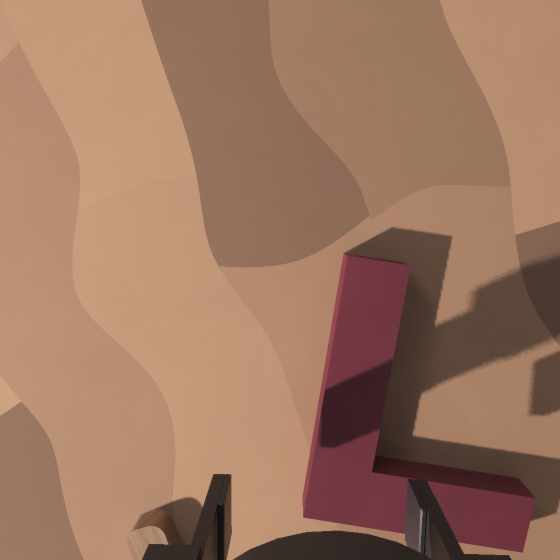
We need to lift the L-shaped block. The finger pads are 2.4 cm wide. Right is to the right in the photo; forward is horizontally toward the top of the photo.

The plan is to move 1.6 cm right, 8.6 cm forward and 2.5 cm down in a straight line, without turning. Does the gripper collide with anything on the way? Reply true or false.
false
